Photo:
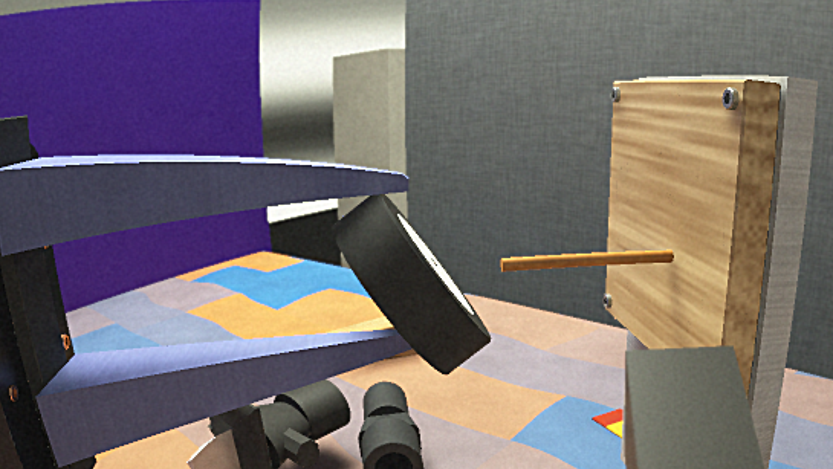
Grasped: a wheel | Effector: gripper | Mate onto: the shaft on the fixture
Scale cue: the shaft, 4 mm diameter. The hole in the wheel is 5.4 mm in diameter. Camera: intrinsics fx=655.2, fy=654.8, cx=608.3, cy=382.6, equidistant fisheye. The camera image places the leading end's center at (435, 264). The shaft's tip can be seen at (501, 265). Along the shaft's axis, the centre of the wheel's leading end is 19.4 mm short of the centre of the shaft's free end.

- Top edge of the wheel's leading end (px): (380, 189)
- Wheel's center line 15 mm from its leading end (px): (395, 296)
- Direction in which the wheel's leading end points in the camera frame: [0.80, -0.60, 0.04]
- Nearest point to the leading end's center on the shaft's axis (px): (436, 270)
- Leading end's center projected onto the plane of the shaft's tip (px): (501, 259)
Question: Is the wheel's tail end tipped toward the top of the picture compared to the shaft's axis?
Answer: No
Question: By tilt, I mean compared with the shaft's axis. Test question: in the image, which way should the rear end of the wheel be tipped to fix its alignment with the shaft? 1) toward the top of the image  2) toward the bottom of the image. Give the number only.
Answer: 1
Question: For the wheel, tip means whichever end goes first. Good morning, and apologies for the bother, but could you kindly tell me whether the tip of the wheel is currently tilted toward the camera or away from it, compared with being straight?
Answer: Toward
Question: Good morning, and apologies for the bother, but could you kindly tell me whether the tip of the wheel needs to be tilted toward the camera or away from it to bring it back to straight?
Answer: Away
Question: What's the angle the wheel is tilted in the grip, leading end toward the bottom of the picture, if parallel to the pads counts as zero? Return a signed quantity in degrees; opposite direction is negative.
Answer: -34
